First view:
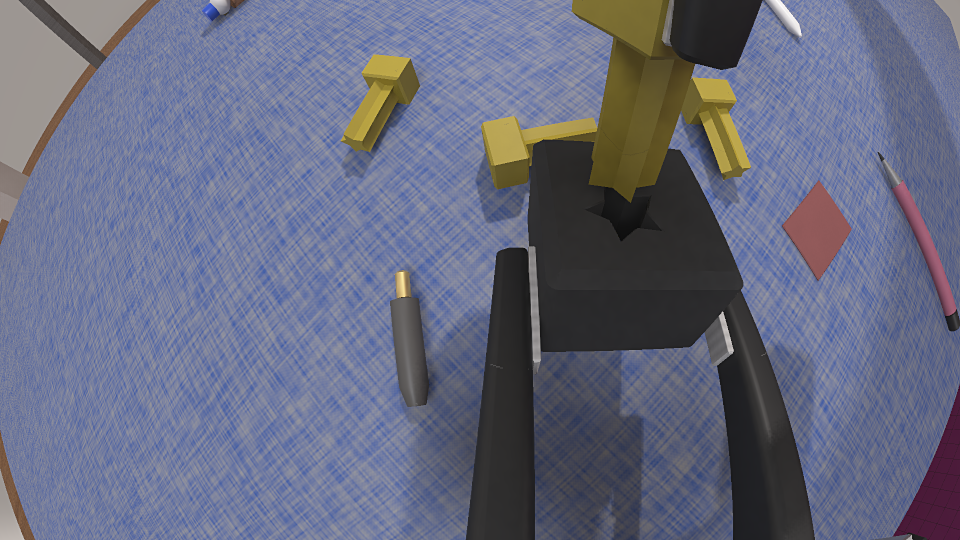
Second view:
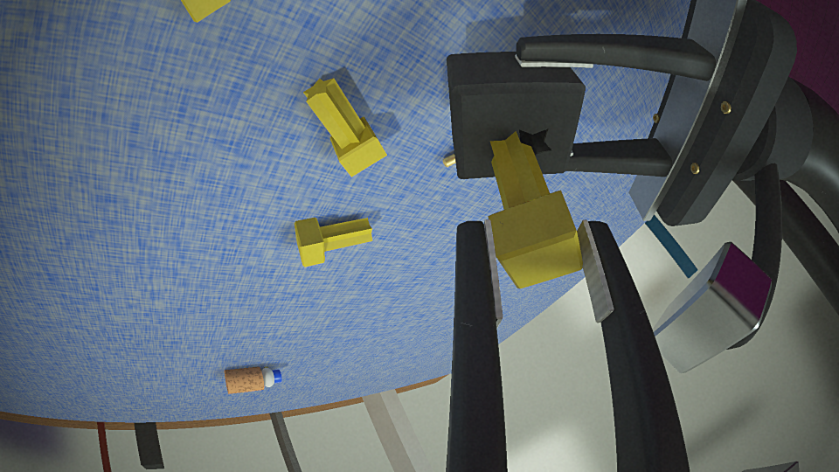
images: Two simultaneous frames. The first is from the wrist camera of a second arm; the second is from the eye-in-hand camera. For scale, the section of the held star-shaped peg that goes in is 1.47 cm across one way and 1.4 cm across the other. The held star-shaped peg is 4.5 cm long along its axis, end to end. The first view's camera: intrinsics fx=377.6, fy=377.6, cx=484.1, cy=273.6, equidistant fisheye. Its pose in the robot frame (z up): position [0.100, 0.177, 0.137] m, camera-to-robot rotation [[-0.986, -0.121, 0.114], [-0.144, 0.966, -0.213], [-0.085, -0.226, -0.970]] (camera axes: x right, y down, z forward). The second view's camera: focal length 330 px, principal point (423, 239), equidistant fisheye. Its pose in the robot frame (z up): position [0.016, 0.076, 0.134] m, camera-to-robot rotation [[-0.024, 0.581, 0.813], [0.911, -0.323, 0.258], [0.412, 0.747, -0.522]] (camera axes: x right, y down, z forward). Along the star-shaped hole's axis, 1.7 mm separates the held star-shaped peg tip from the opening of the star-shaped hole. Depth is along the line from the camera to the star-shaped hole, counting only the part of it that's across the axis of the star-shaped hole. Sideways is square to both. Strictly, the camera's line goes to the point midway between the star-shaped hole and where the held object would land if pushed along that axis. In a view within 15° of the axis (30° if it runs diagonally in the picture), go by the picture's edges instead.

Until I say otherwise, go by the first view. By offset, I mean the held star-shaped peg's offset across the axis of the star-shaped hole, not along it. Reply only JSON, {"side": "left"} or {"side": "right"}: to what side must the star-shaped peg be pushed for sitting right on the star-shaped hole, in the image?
{"side": "right"}
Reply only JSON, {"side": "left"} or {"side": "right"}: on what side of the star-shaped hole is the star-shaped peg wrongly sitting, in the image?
{"side": "left"}
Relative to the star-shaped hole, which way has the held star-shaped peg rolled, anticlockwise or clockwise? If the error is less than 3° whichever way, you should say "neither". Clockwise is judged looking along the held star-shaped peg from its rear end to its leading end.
Anticlockwise
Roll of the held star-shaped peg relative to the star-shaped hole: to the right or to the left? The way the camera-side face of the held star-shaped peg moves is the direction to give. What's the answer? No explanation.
Right
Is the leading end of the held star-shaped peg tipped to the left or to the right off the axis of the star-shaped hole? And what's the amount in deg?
0.5° left
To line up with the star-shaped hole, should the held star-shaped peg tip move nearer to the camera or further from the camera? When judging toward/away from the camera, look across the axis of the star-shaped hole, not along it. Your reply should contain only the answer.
Nearer
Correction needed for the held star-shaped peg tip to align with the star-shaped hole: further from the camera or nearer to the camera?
Nearer
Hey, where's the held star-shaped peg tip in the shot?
(619, 176)
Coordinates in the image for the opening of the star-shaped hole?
(625, 210)
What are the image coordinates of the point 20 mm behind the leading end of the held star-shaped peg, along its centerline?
(642, 91)
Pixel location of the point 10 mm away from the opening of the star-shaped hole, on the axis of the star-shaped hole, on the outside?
(638, 170)
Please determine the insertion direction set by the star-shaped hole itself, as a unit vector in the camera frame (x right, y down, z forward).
[0.03, 0.59, 0.81]
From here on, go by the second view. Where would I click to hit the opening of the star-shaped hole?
(531, 145)
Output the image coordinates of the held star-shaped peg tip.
(508, 149)
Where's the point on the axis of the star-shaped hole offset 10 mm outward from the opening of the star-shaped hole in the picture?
(538, 165)
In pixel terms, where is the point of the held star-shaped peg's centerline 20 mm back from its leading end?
(523, 192)
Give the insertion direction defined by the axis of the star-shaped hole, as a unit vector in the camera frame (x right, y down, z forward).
[-0.02, -0.82, 0.58]
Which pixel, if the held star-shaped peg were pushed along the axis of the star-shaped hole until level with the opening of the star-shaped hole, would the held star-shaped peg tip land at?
(507, 146)
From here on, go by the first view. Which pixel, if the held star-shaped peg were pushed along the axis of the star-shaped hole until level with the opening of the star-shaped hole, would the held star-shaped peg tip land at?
(617, 182)
